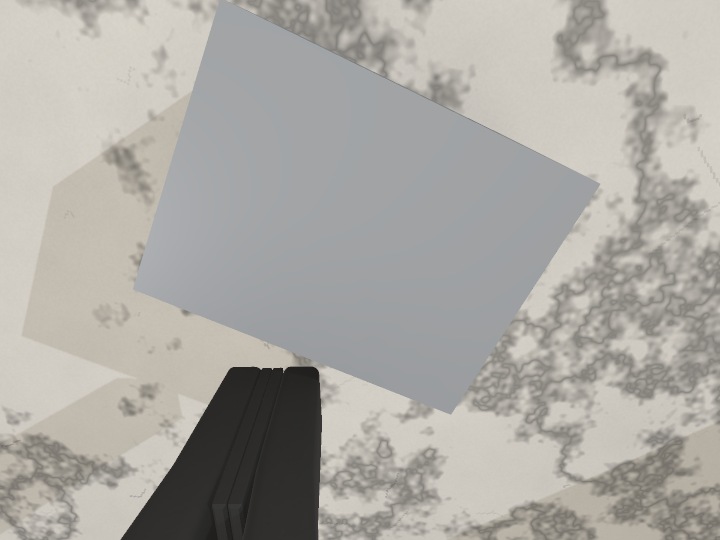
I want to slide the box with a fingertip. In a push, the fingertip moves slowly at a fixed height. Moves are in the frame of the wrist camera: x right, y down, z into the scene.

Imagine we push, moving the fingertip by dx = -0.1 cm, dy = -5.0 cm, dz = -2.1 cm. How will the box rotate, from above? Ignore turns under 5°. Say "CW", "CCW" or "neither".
CW

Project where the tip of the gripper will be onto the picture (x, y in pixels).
(253, 159)

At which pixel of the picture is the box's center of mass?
(358, 200)

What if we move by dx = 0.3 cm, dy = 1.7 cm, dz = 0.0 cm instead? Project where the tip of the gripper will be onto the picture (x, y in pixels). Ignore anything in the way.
(291, 470)

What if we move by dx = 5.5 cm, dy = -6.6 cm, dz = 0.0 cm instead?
(515, 112)

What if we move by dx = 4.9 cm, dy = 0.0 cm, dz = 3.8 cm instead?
(456, 366)

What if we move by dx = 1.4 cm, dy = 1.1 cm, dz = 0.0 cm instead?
(335, 446)
